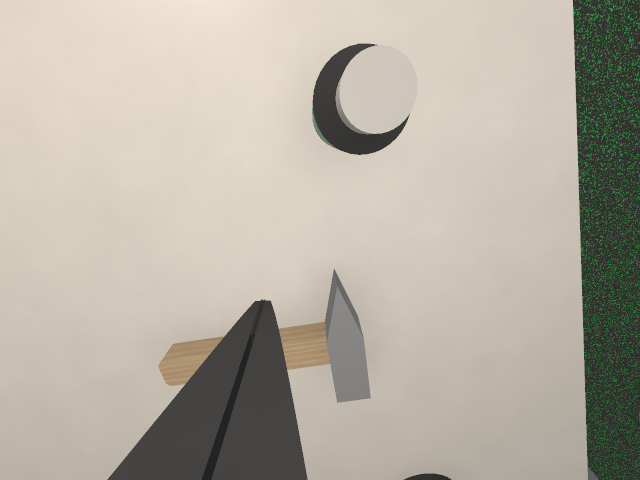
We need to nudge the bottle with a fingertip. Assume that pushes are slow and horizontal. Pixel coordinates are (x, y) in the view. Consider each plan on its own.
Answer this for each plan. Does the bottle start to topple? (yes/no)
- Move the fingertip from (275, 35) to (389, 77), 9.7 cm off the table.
yes
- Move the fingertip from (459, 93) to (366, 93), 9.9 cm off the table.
yes
